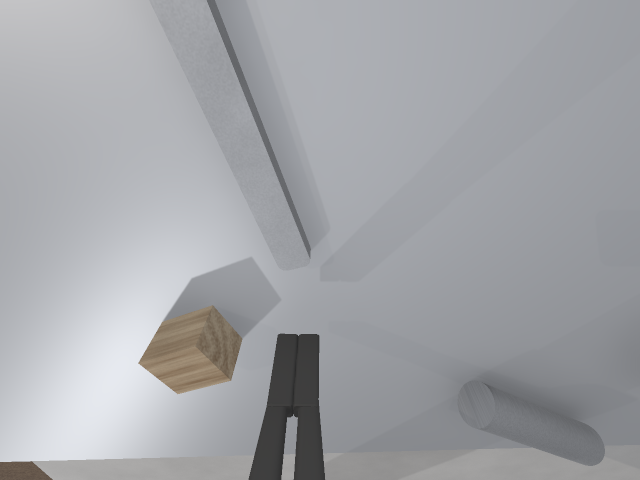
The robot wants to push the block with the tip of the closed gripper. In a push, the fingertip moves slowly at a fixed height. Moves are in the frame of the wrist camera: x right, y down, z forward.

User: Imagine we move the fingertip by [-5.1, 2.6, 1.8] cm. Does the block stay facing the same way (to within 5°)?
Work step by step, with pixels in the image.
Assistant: The push goes from [298, 339] to [206, 377].
In the image, it goes mostly left.
The center of mass is at [195, 349]. Projected to the push's height, it's at [190, 361].
The push's line passes below the center of mass.
Pushing left, below the center of mass, turns it clockwise.
Answer: No
